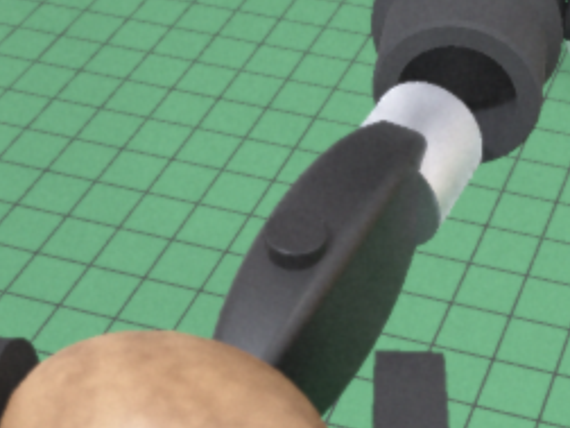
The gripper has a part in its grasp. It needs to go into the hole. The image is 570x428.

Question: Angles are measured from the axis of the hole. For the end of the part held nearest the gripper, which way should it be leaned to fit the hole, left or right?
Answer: right
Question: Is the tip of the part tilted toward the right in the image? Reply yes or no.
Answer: yes
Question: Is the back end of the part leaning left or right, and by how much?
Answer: Left, 17°
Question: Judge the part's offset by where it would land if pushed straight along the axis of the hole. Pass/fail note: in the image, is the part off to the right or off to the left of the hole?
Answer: Off to the left
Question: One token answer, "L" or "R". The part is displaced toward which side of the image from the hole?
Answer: L
